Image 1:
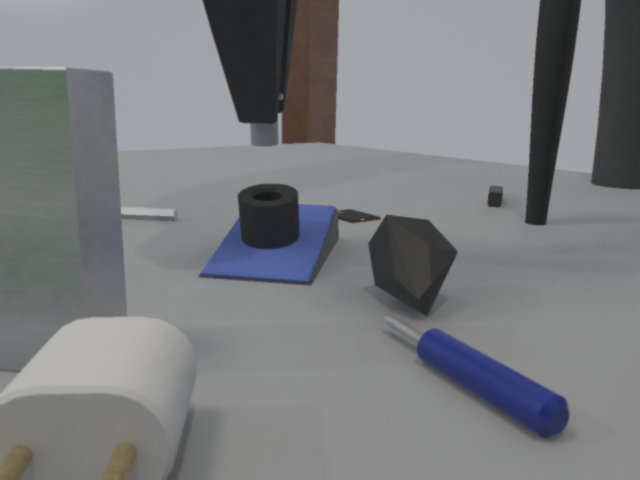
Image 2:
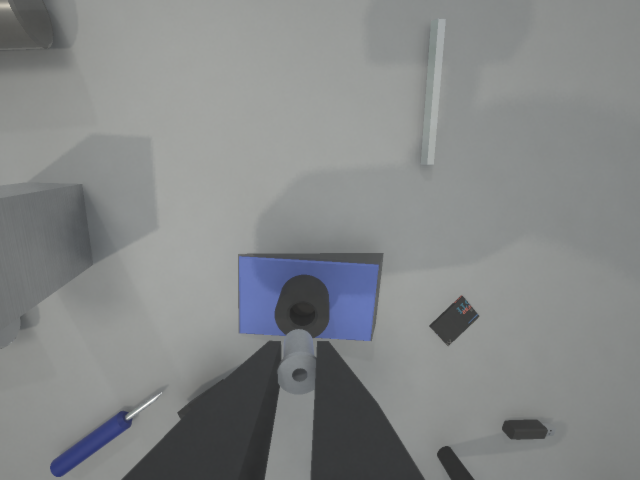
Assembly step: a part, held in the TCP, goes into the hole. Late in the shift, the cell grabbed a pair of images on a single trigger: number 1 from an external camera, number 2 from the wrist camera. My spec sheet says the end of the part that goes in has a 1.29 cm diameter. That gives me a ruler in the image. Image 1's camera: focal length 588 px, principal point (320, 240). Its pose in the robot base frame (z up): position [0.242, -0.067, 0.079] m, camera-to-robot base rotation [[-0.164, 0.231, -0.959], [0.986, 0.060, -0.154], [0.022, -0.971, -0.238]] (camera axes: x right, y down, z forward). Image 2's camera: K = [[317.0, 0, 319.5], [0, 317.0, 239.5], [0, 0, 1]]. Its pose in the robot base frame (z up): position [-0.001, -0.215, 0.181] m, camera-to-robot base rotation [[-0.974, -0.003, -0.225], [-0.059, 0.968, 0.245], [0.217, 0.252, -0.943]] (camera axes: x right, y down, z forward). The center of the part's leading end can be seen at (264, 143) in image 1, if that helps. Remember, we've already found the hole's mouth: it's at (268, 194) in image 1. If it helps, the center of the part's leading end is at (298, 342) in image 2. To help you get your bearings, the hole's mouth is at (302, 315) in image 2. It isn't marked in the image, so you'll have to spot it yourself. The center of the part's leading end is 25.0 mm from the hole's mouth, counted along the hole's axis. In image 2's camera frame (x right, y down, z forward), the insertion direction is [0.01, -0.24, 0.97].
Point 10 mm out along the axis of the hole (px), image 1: (266, 174)
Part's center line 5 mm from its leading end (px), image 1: (264, 132)
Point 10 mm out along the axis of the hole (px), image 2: (300, 325)
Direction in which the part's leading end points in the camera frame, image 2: [-0.09, -0.25, 0.96]
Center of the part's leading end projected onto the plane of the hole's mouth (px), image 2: (302, 315)
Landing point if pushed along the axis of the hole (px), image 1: (267, 194)
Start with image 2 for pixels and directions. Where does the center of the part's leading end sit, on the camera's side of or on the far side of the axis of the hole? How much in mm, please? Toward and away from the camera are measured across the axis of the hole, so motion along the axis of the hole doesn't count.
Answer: 0 mm
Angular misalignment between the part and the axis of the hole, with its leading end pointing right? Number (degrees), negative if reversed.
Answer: -6
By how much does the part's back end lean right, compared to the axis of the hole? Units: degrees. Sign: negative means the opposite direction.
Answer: 6
